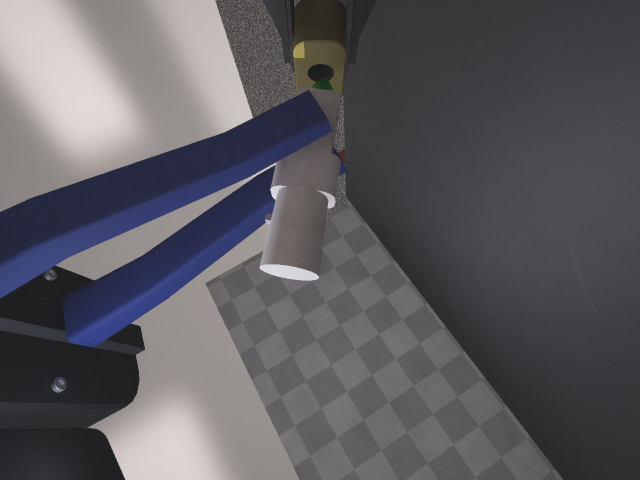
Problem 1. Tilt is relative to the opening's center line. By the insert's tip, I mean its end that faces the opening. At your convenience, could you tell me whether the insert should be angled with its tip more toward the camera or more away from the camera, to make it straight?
Toward

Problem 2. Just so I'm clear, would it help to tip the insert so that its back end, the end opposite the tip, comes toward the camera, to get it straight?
No

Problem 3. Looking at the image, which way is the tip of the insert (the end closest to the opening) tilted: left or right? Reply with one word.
right

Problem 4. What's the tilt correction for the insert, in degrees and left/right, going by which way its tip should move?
9° left

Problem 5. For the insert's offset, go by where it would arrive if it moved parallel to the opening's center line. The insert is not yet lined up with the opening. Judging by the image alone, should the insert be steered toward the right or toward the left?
Toward the left

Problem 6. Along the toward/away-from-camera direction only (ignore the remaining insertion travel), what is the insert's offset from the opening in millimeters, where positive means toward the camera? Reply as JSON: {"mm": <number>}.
{"mm": -1}
